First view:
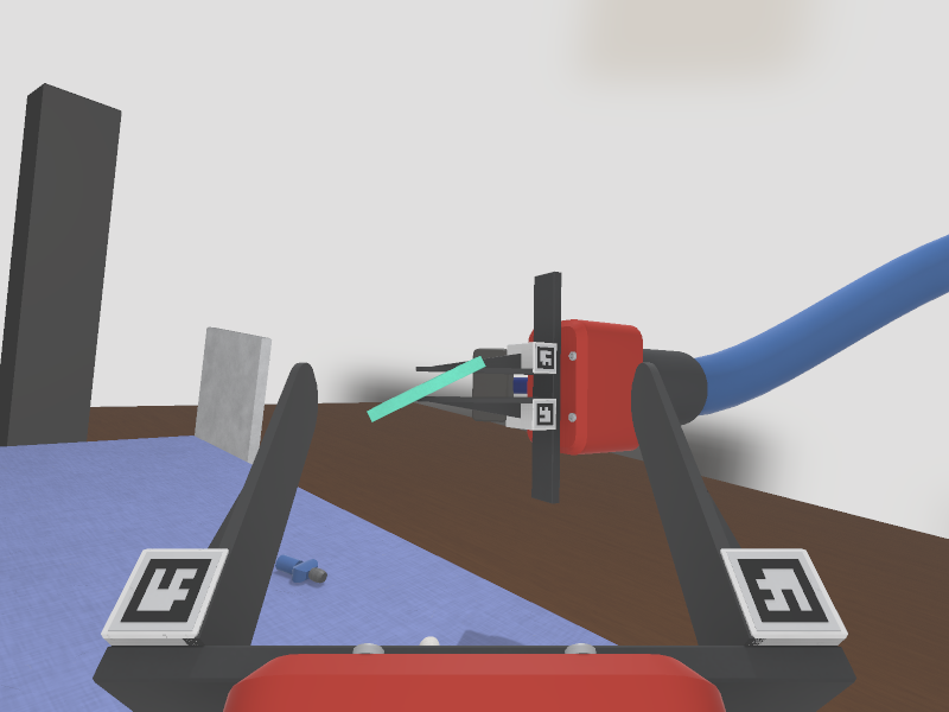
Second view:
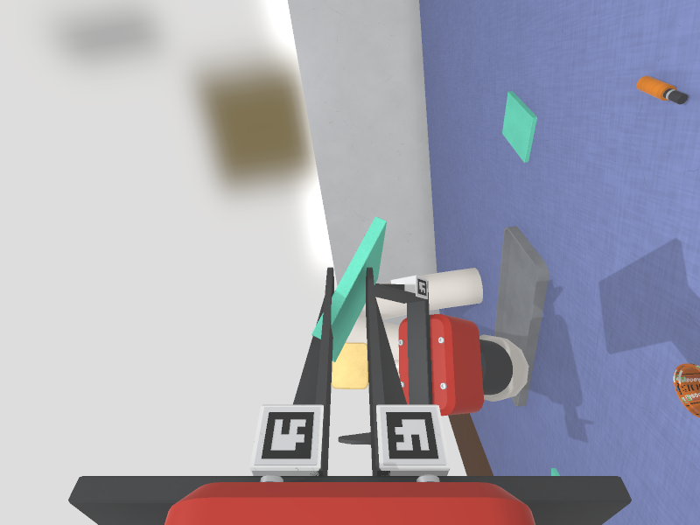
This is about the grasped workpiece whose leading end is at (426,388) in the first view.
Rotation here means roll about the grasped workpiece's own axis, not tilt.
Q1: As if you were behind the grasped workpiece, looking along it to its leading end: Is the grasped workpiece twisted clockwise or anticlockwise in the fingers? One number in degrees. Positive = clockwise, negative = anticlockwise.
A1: 27

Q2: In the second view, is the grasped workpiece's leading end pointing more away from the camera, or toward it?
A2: away

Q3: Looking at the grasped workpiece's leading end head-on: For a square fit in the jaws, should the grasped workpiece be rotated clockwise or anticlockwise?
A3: clockwise
